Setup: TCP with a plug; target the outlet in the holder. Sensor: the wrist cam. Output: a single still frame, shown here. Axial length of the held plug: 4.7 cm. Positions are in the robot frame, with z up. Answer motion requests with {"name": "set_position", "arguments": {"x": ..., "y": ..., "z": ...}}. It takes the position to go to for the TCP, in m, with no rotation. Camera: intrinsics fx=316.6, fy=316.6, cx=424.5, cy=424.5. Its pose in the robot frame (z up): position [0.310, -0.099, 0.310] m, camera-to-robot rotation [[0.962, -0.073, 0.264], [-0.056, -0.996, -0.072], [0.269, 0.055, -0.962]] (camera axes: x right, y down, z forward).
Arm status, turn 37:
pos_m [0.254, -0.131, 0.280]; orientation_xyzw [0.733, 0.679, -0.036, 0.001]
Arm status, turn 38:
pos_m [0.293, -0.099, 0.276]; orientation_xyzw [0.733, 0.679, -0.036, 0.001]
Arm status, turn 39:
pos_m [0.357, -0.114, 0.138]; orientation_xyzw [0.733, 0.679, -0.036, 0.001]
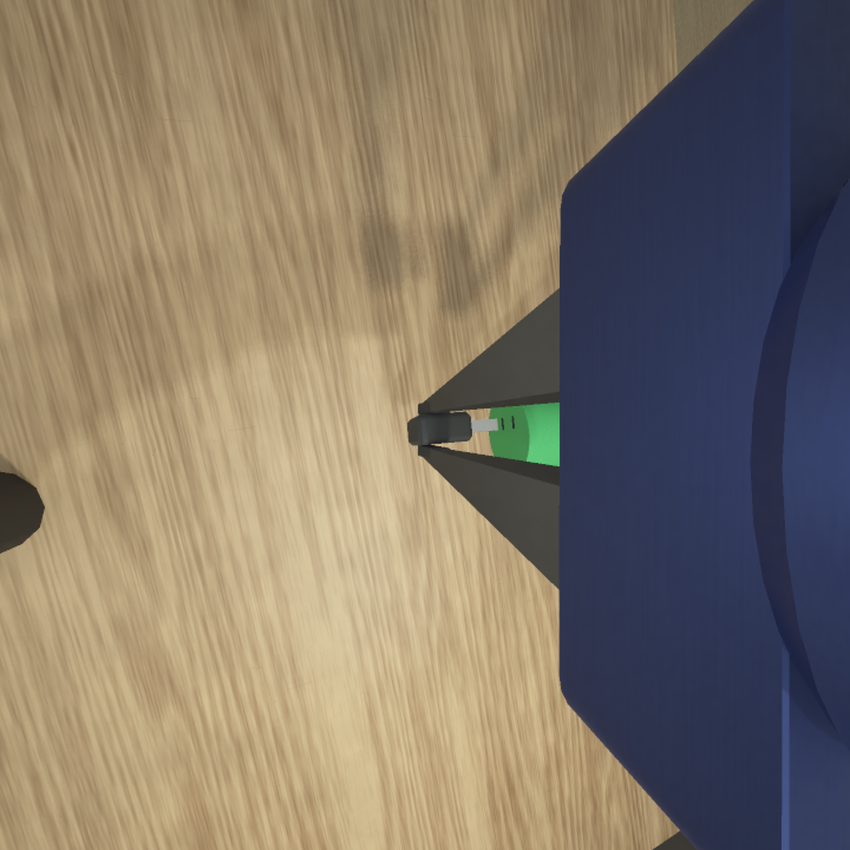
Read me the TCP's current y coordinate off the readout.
-0.114
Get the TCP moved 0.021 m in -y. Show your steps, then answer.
Now at [0.357, -0.114, 0.138]
Move by [0.000, -0.021, 0.000]
x: 0.357 + 0.000 = 0.357
y: -0.114 - 0.021 = -0.135
z: 0.138 + 0.000 = 0.138
Final answer: {"name": "set_position", "arguments": {"x": 0.357, "y": -0.135, "z": 0.138}}
